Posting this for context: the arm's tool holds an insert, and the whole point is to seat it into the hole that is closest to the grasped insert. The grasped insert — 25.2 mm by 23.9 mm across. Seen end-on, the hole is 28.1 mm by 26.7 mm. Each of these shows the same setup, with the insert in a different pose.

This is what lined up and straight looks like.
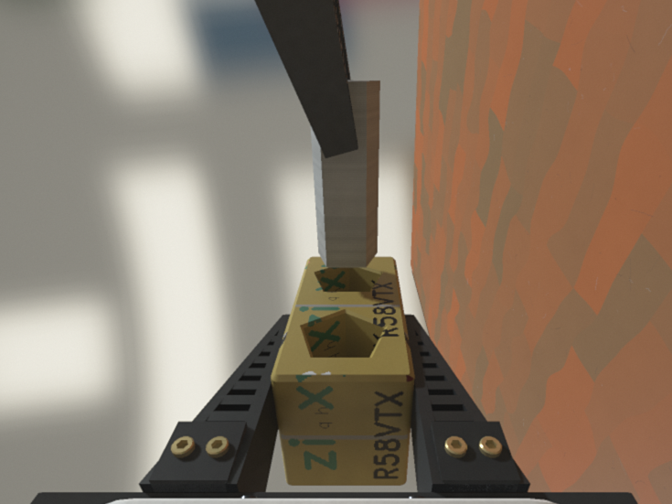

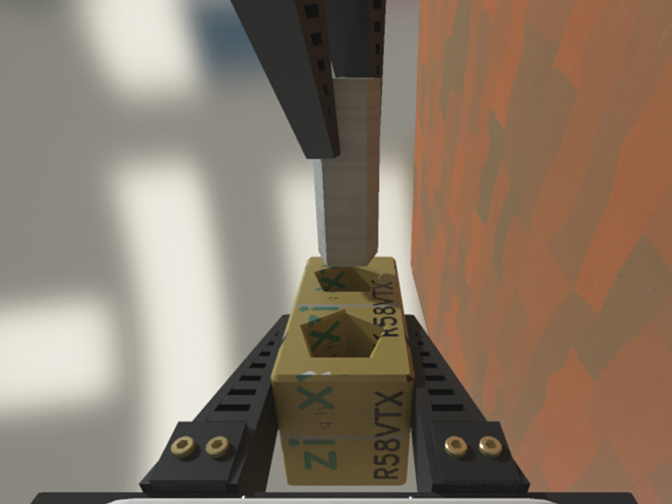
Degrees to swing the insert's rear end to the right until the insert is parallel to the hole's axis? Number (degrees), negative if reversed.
0.0
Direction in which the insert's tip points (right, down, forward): [0.00, 0.88, 0.48]

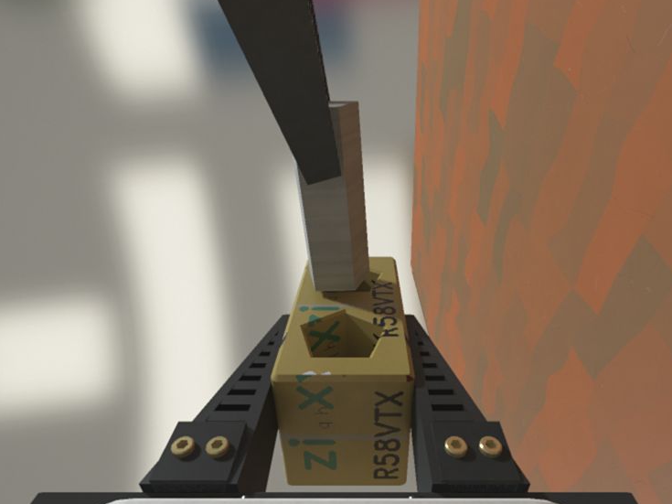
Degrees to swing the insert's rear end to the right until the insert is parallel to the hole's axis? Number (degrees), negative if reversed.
3.8
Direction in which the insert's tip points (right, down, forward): [0.06, 0.86, 0.50]

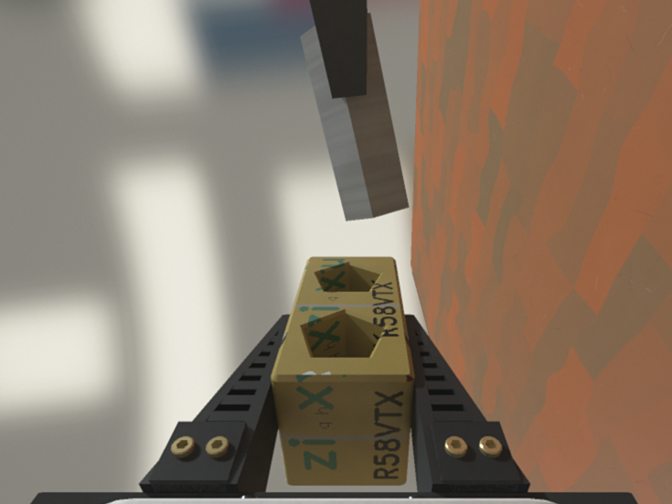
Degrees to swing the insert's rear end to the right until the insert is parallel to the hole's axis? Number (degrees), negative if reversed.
13.2
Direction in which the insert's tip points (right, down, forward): [0.23, 0.93, 0.29]

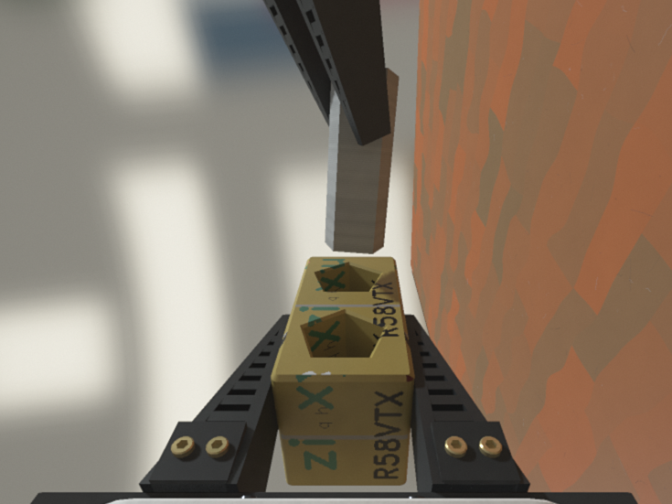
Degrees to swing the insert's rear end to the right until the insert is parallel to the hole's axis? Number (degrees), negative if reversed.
-4.6
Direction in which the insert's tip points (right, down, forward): [-0.07, 0.94, 0.33]

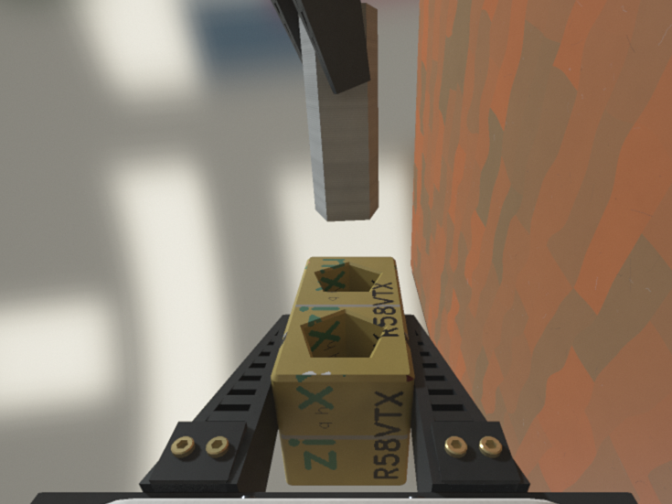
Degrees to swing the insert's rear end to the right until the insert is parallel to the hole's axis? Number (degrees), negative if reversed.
1.3
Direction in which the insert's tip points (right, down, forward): [0.02, 0.87, 0.49]

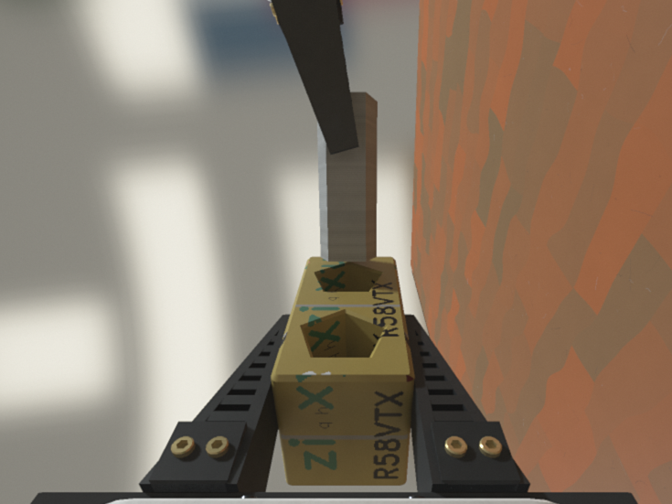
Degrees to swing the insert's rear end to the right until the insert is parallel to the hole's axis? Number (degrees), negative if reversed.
-0.7
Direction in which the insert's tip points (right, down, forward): [0.00, 0.98, 0.22]

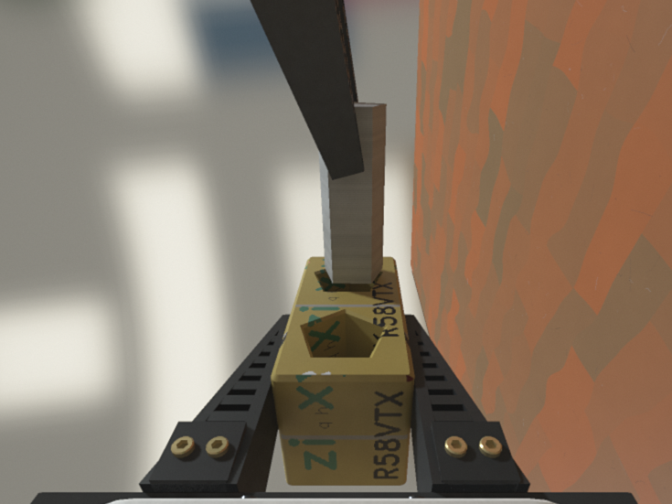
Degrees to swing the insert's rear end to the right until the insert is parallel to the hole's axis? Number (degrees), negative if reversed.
0.0
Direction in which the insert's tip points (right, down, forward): [0.00, 0.88, 0.48]
